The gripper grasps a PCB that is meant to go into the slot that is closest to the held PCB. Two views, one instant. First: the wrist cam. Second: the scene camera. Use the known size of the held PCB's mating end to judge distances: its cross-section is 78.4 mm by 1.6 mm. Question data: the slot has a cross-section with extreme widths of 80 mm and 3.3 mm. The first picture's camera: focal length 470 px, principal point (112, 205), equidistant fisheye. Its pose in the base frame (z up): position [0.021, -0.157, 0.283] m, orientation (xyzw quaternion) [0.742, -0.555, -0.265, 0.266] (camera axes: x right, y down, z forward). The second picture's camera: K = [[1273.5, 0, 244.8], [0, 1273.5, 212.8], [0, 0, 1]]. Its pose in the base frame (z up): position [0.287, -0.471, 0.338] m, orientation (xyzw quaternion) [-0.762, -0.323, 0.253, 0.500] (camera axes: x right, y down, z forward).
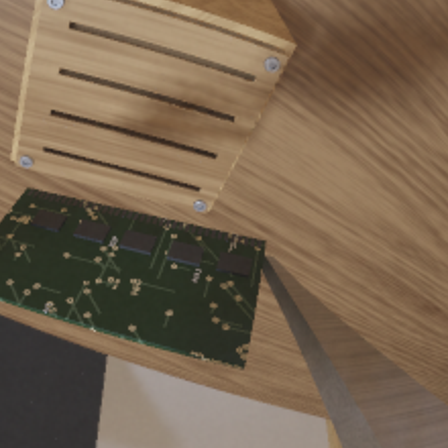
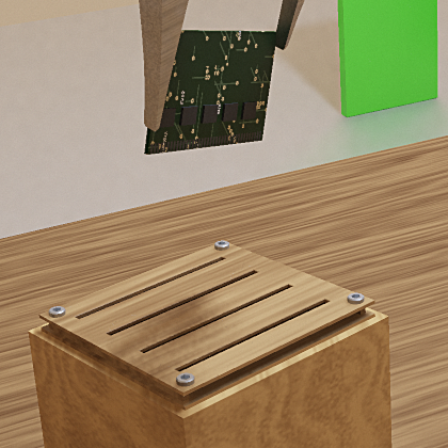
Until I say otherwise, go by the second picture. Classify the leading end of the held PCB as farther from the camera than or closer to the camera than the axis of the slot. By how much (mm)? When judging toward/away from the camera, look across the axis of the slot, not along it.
0.3 mm closer
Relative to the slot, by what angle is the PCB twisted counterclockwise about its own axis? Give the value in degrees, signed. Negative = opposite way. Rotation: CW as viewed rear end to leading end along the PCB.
15
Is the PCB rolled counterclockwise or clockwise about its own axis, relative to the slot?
Counterclockwise
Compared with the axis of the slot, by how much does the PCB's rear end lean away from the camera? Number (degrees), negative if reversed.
9
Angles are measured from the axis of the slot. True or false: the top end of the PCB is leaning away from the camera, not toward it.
True
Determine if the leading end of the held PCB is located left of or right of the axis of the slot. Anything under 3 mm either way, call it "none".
none
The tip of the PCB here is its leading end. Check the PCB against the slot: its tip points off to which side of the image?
Left
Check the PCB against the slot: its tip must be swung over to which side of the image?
Right
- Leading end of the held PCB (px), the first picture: (140, 214)
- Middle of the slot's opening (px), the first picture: (149, 95)
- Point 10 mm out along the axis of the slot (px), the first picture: (148, 107)
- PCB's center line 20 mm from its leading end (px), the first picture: (120, 258)
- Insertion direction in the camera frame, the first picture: [0.10, -0.69, 0.72]
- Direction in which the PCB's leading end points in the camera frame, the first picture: [0.33, -0.60, 0.73]
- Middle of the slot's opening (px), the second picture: (219, 316)
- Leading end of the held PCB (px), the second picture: (207, 146)
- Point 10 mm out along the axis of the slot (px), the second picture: (217, 294)
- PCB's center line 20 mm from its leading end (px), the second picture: (213, 95)
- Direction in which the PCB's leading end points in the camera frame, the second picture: [-0.13, 0.97, 0.22]
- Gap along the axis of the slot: 73.3 mm
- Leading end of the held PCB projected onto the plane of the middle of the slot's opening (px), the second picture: (220, 317)
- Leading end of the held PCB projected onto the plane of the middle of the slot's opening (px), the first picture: (149, 94)
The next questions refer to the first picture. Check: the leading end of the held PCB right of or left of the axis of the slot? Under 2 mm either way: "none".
none
